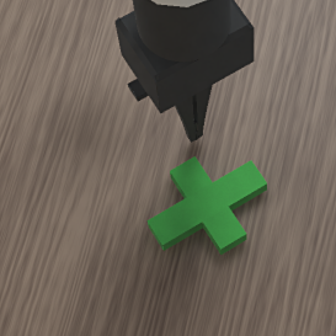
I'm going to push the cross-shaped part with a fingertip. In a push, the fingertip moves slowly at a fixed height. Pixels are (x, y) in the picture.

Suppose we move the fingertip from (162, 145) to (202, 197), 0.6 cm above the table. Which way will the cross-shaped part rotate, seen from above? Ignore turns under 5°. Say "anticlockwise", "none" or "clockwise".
none
